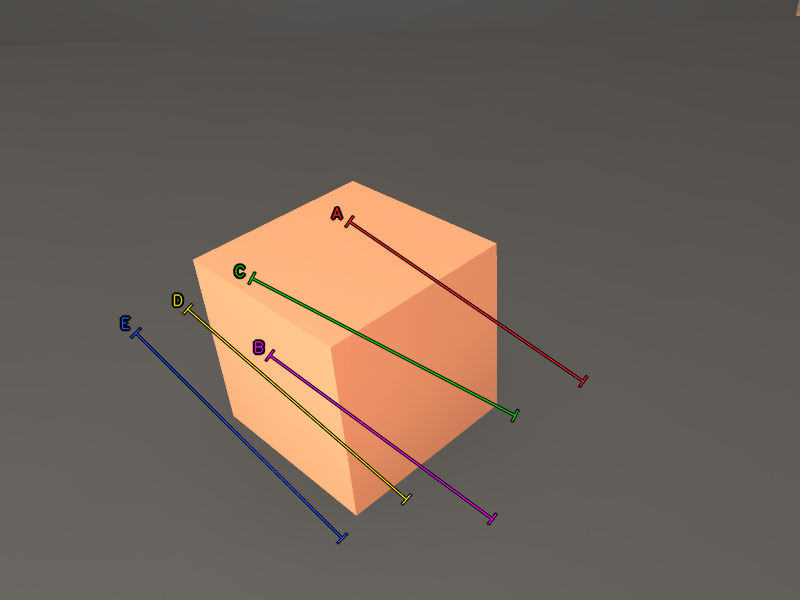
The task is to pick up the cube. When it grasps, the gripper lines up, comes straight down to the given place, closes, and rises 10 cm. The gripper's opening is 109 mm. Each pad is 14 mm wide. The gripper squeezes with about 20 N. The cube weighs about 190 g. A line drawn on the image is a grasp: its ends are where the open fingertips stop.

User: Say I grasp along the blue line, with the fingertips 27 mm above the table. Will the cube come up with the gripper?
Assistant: No.
